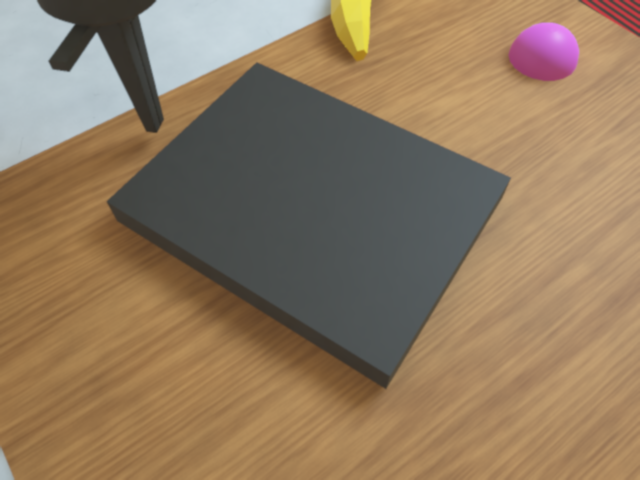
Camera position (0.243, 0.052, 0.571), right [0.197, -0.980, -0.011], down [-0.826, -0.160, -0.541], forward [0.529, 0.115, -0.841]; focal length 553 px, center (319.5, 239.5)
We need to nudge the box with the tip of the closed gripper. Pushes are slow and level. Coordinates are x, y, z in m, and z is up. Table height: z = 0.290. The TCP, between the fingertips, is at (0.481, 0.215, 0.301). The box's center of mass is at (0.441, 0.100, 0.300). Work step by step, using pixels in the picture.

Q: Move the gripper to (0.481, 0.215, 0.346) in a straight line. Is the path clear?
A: Path of the gripper's tip: (155, 126) to (135, 72)
Height above the table: 0.011 m to 0.056 m
Nothing is in the way.
Answer: Yes.
